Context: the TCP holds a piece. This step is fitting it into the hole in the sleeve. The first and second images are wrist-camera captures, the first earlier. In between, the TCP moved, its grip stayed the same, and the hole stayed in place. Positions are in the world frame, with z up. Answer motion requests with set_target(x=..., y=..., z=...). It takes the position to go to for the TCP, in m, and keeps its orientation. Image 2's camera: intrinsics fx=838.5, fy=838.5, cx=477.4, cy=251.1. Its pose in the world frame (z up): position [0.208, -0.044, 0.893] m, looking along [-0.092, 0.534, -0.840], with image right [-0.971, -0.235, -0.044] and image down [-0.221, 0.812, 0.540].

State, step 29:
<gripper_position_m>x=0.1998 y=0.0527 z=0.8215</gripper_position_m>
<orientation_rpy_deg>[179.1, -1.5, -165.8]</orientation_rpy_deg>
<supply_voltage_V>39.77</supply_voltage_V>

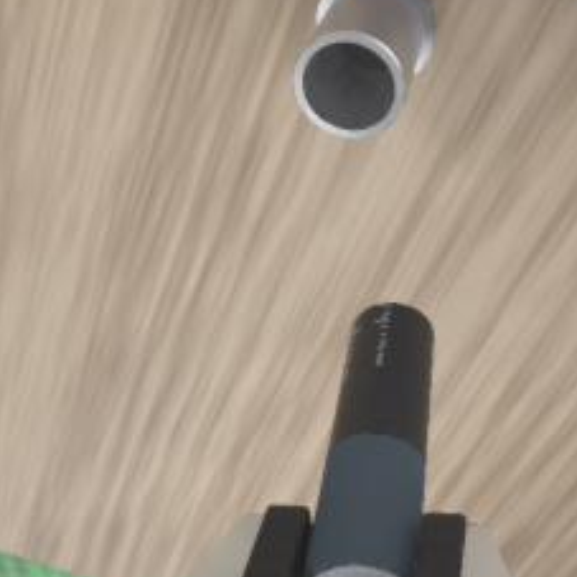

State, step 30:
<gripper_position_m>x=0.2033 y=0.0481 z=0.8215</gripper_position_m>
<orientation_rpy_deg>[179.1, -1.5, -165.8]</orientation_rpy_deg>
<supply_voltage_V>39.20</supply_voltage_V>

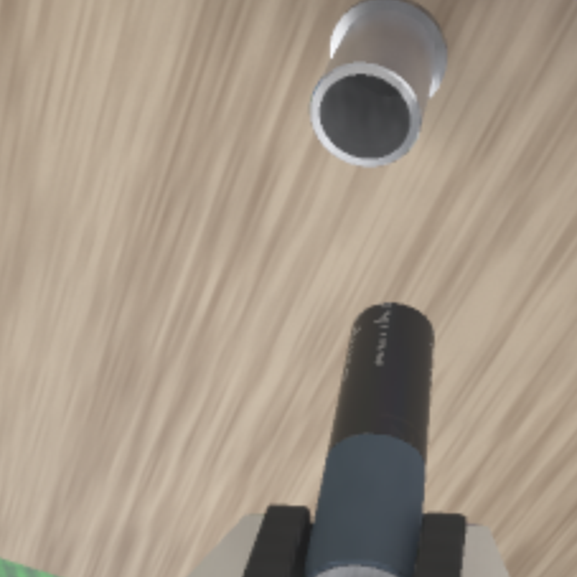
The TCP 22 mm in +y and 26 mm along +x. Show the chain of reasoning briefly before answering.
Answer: Now at x=0.2033 y=0.0481 z=0.8215
Move by x=0.0260 y=0.0220 z=0.0000
x: 0.2033 + 0.0260 = 0.2293
y: 0.0481 + 0.0220 = 0.0701
z: 0.8215 + 0.0000 = 0.8215
Answer: set_target(x=0.2293, y=0.0701, z=0.8215)

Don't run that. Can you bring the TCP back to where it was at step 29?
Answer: set_target(x=0.1998, y=0.0527, z=0.8215)
